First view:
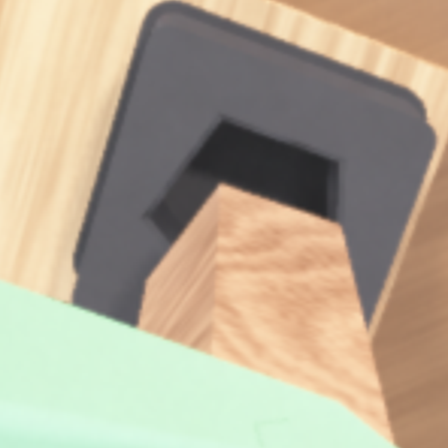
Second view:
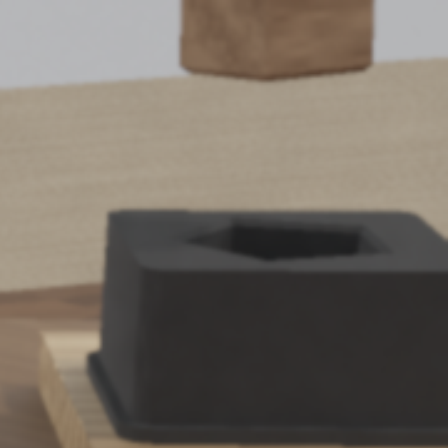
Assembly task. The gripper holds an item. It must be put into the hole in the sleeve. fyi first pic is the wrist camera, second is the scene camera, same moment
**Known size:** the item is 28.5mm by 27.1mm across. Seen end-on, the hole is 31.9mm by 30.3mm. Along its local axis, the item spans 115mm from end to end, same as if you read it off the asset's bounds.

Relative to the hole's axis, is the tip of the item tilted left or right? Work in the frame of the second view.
right
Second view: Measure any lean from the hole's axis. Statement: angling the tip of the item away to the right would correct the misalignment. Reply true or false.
false
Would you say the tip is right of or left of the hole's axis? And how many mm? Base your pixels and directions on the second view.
left, 3 mm
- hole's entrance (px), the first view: [254, 220]
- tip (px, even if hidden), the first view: [254, 279]
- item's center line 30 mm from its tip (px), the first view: [256, 354]
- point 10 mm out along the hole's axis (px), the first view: [256, 235]
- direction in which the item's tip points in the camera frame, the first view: [-0.17, -0.43, 0.89]
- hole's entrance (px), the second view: [284, 238]
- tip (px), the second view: [279, 68]
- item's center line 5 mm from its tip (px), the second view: [280, 35]
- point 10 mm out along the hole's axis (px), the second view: [289, 175]
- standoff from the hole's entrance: 26 mm
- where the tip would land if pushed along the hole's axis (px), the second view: [266, 238]
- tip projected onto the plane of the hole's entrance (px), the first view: [249, 236]
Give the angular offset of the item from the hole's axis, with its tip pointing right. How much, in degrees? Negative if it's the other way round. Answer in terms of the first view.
1
